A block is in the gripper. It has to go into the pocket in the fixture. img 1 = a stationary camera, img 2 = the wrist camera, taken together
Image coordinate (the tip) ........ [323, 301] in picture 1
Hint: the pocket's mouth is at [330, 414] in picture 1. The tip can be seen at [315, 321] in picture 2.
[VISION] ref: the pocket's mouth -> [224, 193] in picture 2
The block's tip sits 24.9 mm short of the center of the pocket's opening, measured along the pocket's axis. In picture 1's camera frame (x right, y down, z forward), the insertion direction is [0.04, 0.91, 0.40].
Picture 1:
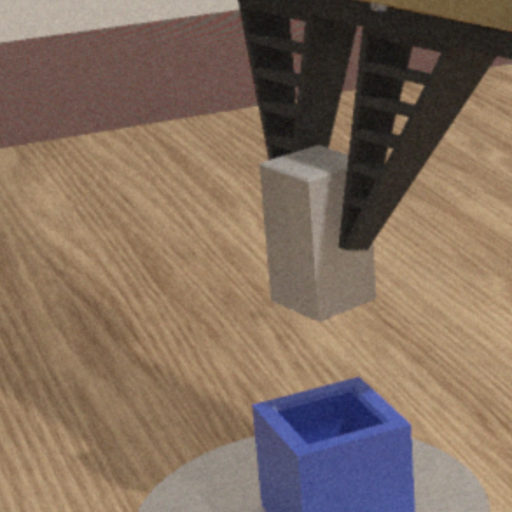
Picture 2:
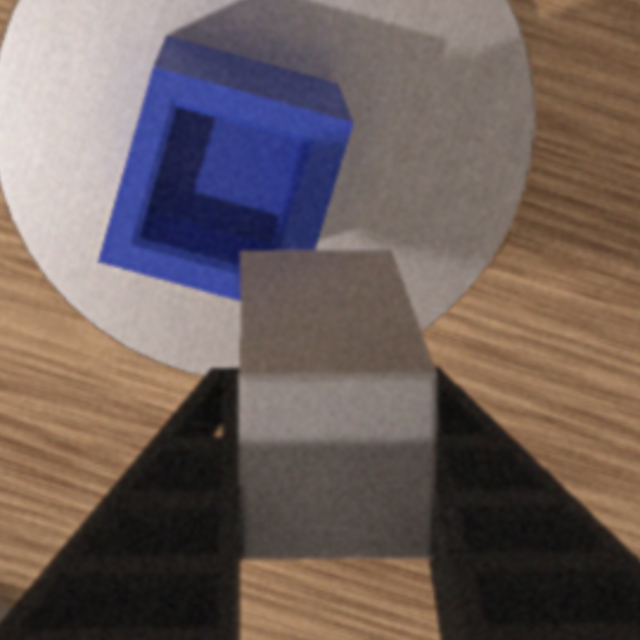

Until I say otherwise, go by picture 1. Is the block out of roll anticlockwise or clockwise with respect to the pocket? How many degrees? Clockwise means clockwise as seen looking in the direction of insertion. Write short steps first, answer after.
Across its tip, its midline runs from [296, 312] to [350, 290]
Matched to the pocket, that would run from [291, 309] to [355, 293]
So it's rolled about 16° anticlockwise
Final answer: 16° anticlockwise
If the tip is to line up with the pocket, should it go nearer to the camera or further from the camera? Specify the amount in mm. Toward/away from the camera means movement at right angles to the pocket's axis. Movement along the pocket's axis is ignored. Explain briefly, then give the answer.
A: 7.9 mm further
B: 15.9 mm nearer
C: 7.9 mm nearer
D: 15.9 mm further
Picture 1: tip at [323, 301], pocket at [330, 414]
Picture 2: tip at [315, 321], pocket at [224, 193]
Let g be the gap along the axis, d the offset away from picture 1's camera, and s the offset to the right in picture 1
s ≈ 0.4 mm
In picture 1 it looks 29.5 mm out along the axis: 0.88 g + 0.48 d = 29.5
In picture 2 it looks 12.8 mm across the axis (right is positive): 0.82 d - 0.57 s = 12.8
Solving: g = 24.9 mm, d = 15.9 mm
Final answer: B
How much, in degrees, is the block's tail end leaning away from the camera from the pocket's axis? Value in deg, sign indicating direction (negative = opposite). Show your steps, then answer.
If it were straight, the block would be seen about 66° from end-on
It's seen about 66° from end-on
Its tail end leans 66 - 66 = 0°
Final answer: 0
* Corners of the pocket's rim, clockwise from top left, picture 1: [276, 407], [350, 388], [384, 421], [308, 442]
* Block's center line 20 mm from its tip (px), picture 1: [318, 229]
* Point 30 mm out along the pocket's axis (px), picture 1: [322, 308]
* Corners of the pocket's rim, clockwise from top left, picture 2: [176, 107], [312, 145], [272, 277], [138, 240]
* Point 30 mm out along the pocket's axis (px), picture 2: [221, 260]
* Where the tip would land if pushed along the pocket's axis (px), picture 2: [306, 258]
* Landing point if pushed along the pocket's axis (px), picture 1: [329, 386]
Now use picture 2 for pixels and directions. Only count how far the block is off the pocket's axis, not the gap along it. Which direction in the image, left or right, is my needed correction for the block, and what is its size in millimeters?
Left, 11.7 mm
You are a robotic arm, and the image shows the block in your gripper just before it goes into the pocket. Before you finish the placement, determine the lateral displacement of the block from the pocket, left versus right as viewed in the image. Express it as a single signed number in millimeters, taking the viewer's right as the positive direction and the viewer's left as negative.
+11.7 mm
